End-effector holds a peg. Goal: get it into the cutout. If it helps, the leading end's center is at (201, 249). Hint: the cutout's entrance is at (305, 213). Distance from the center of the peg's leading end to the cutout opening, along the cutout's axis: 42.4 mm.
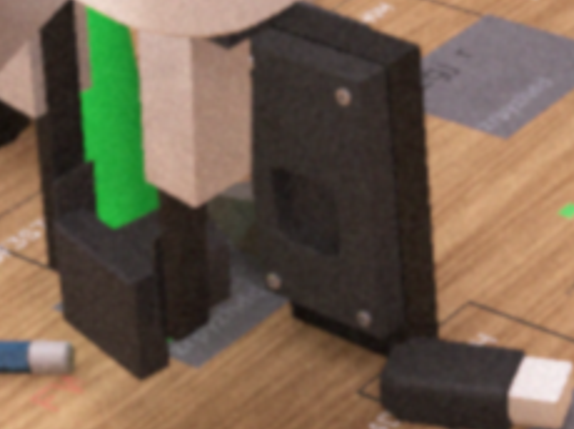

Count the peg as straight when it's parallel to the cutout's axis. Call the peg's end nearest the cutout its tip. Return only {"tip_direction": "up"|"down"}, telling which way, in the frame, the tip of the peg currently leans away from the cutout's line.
{"tip_direction": "down"}

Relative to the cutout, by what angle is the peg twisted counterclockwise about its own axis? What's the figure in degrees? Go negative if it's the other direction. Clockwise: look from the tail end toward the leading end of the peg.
-8

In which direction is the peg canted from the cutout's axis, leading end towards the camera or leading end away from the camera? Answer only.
Towards

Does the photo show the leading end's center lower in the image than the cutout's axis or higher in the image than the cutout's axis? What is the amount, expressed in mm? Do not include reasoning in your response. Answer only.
Higher, 7.5 mm

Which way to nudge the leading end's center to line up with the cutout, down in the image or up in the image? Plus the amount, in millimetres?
Down, 7.5 mm

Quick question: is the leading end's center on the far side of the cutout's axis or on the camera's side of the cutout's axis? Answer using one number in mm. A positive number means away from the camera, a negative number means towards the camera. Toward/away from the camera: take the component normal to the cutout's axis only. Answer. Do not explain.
-6.3
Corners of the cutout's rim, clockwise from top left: (269, 163), (334, 189), (341, 263), (277, 237)
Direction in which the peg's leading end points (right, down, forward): [0.70, -0.47, 0.54]
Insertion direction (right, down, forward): [0.59, -0.53, 0.61]
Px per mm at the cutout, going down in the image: 3.4
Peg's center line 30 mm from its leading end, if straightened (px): (125, 299)
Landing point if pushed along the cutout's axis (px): (302, 185)
